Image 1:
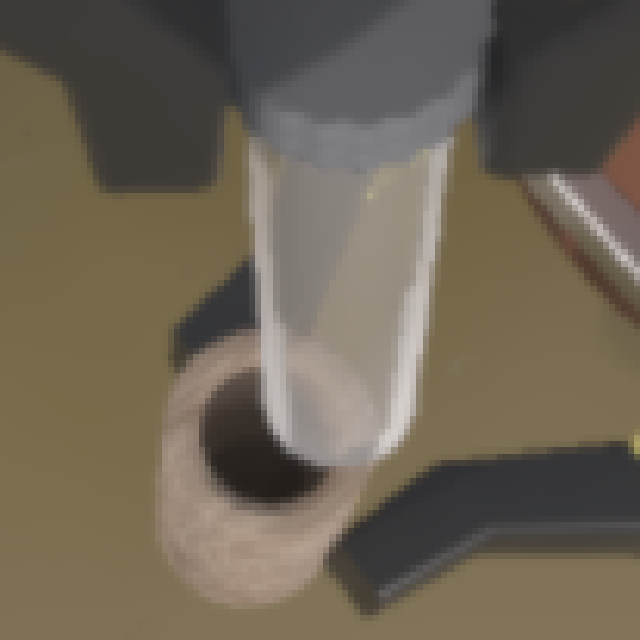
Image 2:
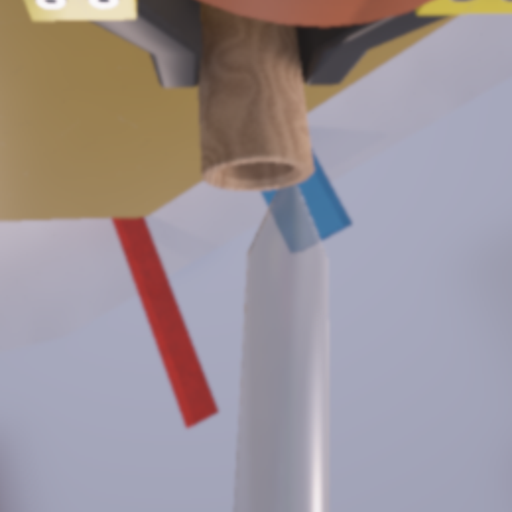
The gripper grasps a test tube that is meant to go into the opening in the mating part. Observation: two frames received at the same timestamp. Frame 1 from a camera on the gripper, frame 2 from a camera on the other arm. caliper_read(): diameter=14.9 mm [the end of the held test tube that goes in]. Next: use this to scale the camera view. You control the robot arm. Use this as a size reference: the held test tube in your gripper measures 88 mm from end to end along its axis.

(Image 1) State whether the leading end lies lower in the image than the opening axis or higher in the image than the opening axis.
lower

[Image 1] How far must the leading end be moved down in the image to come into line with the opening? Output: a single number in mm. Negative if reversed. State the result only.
-1.8

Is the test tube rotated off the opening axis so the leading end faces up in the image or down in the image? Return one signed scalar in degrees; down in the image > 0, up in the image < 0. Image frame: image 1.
5

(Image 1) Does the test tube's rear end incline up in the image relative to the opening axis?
yes

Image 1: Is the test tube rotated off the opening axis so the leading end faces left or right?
right

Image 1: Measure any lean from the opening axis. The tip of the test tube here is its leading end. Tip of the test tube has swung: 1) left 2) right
2
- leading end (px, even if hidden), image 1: (337, 439)
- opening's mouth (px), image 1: (270, 430)
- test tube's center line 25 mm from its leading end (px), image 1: (340, 352)
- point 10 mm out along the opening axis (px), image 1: (277, 407)
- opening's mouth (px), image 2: (257, 175)
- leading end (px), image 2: (289, 186)
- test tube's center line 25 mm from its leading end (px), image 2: (285, 323)
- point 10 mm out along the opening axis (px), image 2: (261, 224)
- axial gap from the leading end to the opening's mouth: 3.7 mm
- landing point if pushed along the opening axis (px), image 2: (287, 168)
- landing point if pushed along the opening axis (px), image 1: (333, 447)
